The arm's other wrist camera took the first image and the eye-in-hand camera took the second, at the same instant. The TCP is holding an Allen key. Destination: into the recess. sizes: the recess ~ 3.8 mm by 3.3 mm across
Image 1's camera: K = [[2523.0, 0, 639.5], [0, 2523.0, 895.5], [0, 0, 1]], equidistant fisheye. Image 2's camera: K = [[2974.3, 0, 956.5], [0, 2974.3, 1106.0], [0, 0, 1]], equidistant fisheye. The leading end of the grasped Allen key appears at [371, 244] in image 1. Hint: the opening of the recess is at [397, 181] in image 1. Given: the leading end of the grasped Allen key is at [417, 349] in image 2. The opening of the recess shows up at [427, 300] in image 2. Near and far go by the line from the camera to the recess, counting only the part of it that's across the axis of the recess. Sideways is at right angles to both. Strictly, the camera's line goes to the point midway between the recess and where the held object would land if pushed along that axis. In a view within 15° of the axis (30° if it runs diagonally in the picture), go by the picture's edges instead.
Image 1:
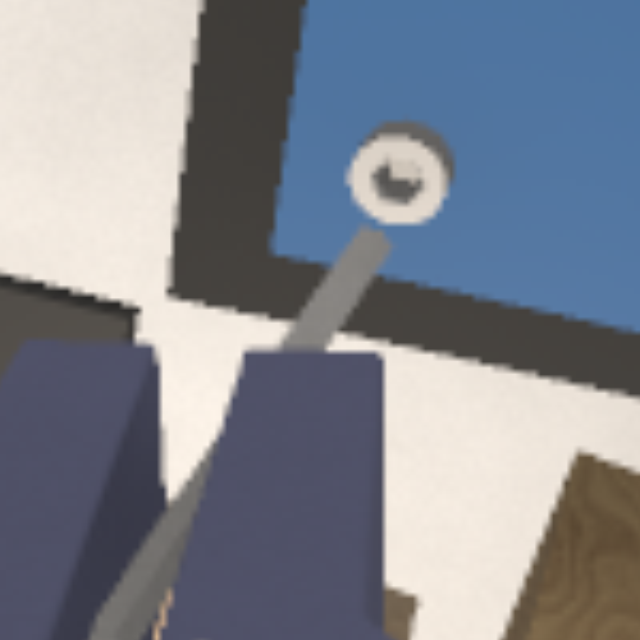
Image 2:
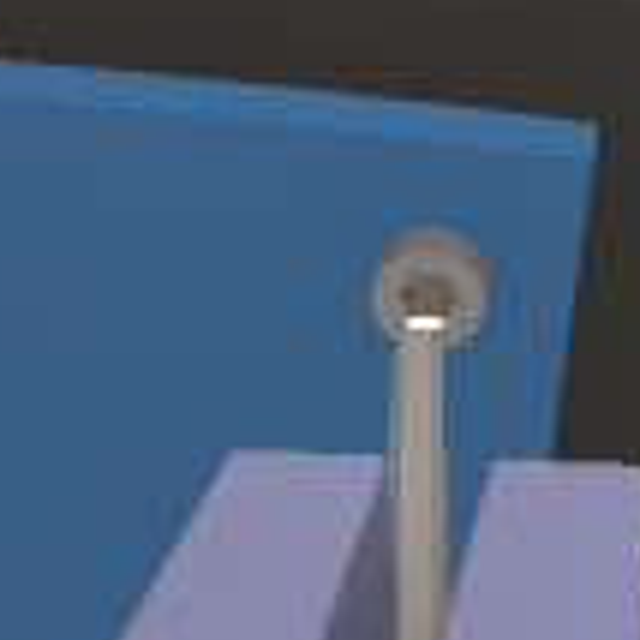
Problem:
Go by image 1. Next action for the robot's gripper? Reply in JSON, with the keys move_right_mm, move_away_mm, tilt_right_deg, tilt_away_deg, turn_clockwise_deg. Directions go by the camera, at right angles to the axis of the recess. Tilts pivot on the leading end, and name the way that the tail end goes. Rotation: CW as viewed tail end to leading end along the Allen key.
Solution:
{"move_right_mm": -0.3, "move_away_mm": -1.1, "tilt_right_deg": 4, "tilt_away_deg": -1, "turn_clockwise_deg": 8}
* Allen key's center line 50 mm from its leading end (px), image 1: [147, 583]
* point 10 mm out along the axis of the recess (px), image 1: [372, 234]
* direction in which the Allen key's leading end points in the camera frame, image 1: [0.18, -0.62, 0.76]
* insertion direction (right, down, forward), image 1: [0.11, -0.64, 0.76]
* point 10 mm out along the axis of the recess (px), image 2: [415, 367]
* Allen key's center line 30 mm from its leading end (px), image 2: [415, 592]
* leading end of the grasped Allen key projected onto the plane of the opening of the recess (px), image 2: [429, 286]
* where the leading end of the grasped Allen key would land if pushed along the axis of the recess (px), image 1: [395, 194]
